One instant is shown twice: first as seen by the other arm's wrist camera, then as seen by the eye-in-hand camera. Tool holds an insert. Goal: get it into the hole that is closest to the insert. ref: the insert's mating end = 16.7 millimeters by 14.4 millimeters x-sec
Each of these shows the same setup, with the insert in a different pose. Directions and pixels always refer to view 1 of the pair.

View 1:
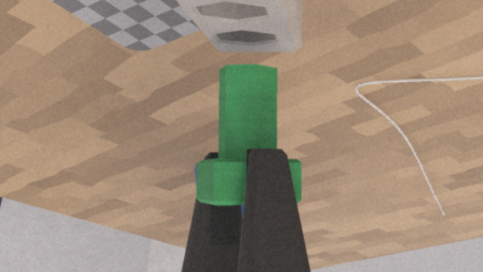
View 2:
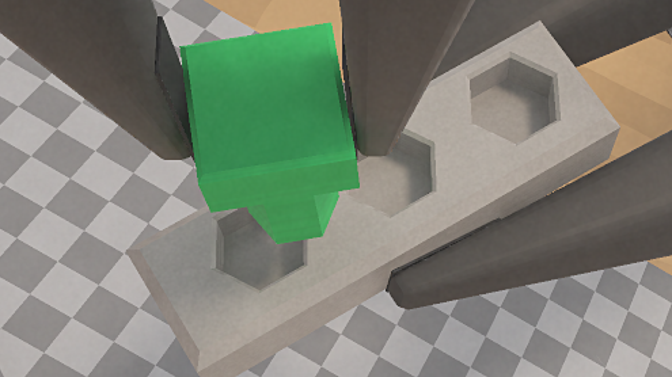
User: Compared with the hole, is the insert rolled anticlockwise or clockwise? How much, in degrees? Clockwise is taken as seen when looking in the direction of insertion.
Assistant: clockwise, 22°
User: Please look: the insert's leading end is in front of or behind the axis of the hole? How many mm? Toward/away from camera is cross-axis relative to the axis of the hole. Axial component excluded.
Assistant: in front, 8.2 mm
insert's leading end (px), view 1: (248, 68)
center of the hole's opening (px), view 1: (246, 38)
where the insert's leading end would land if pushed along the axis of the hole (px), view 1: (248, 32)

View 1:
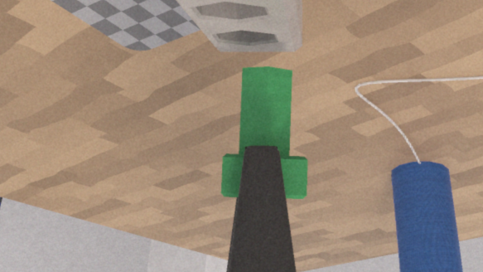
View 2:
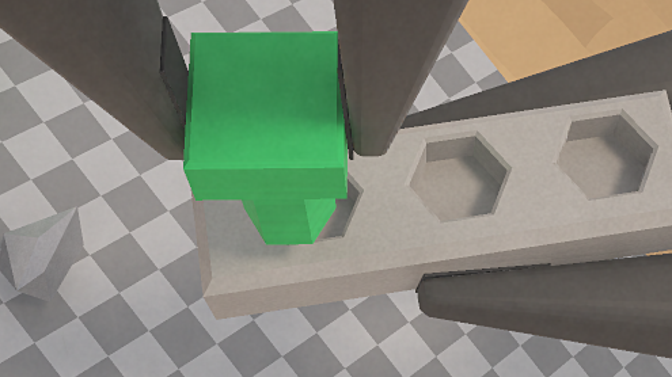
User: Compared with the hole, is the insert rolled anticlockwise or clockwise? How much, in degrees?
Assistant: clockwise, 8°
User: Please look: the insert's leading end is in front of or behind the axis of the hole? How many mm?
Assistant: behind, 2.8 mm
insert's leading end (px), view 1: (266, 71)
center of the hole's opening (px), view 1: (246, 38)
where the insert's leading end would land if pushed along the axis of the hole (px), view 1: (267, 40)

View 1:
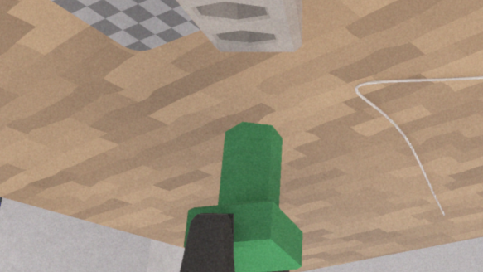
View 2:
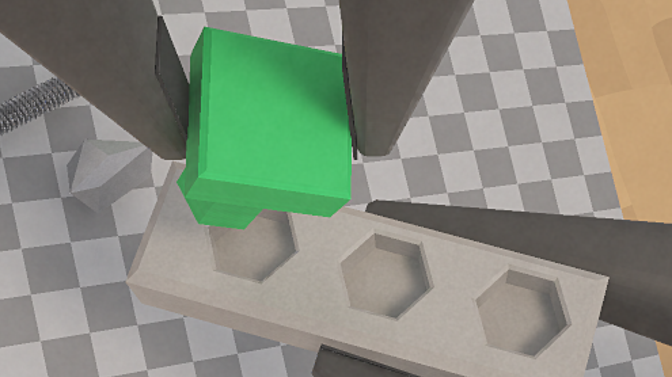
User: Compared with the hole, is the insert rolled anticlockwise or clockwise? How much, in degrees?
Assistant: anticlockwise, 17°
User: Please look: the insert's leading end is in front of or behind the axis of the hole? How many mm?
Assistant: in front, 0.3 mm
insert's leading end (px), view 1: (254, 135)
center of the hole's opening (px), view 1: (246, 38)
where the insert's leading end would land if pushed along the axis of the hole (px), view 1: (254, 38)

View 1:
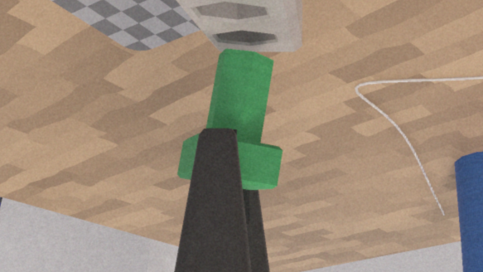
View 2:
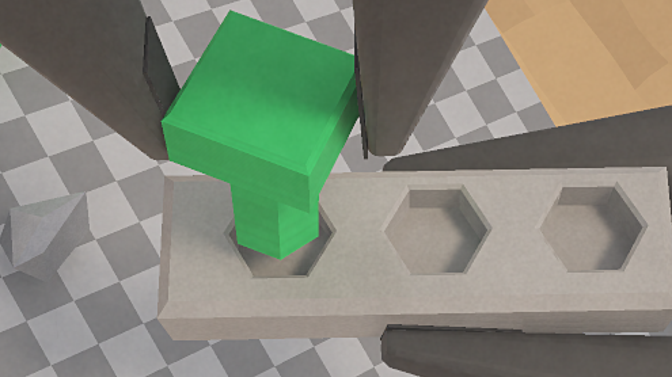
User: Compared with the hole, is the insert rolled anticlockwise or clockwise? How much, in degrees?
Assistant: clockwise, 22°
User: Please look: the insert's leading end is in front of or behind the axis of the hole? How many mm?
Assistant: 0.0 mm
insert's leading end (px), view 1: (246, 57)
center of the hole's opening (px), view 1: (246, 38)
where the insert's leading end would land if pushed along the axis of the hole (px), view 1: (246, 38)

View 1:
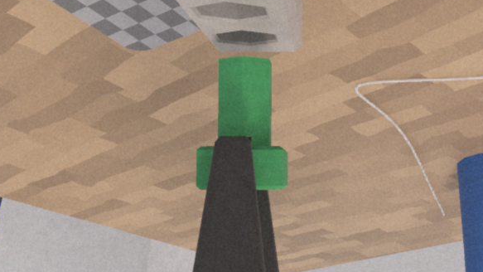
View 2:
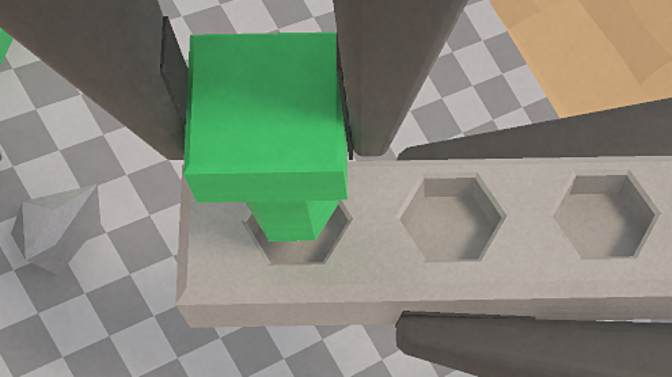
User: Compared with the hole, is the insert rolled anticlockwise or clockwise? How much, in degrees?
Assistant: 0°
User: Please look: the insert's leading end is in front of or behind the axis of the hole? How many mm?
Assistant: 0.0 mm
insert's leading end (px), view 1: (245, 61)
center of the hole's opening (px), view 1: (246, 38)
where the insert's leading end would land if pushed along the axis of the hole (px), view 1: (246, 38)

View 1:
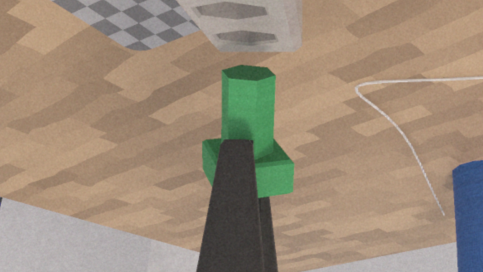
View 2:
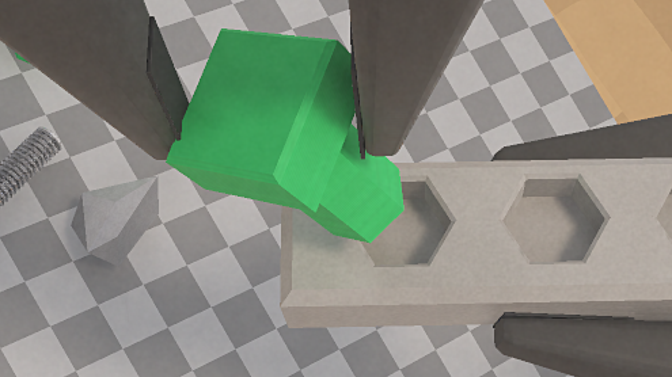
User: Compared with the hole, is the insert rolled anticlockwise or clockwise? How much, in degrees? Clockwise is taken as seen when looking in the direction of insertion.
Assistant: clockwise, 23°
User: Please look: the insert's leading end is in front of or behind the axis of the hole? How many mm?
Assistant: behind, 5.9 mm
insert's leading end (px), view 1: (248, 72)
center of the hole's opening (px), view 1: (246, 38)
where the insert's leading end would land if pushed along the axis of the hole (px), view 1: (248, 42)
